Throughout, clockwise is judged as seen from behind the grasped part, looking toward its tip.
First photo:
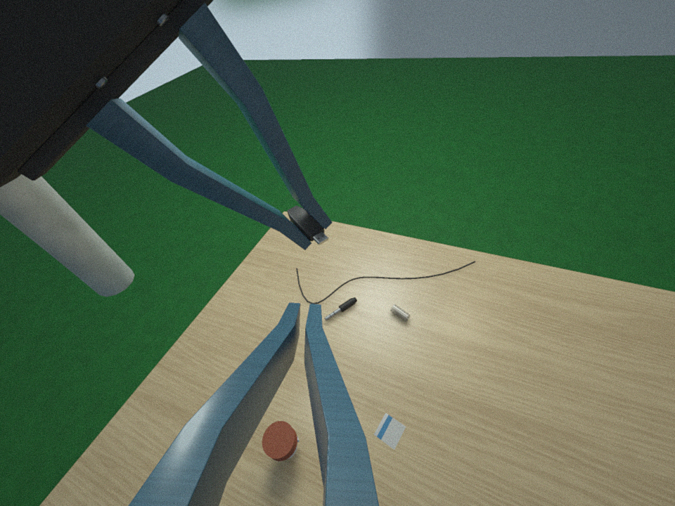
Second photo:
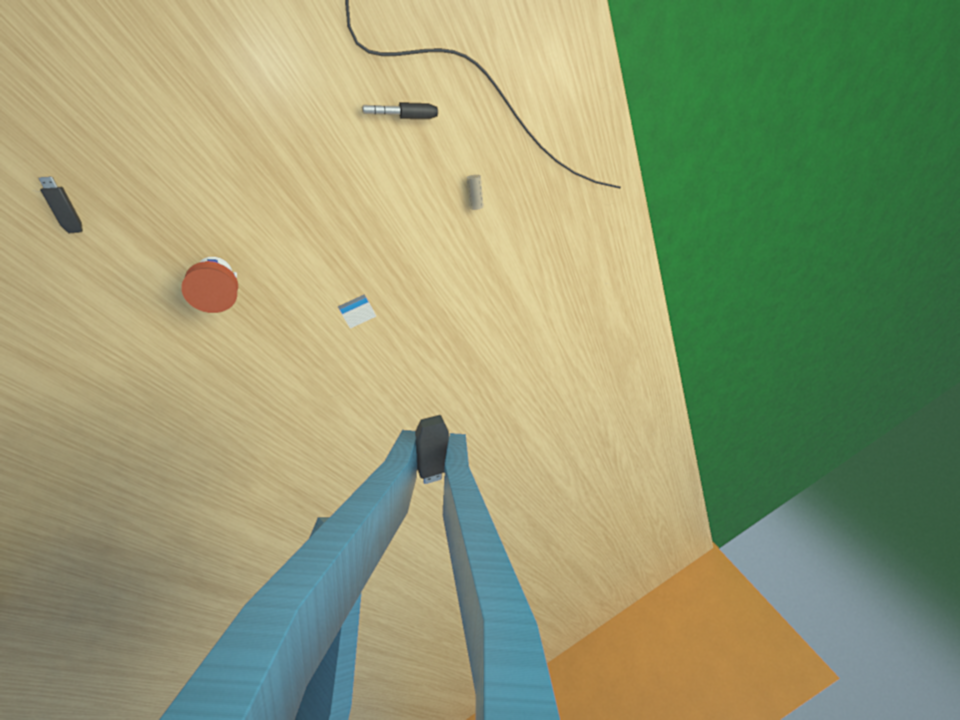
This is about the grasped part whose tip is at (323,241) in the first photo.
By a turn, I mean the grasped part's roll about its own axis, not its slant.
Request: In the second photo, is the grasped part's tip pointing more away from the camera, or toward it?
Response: away
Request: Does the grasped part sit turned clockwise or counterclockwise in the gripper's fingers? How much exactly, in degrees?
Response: counterclockwise, 24°
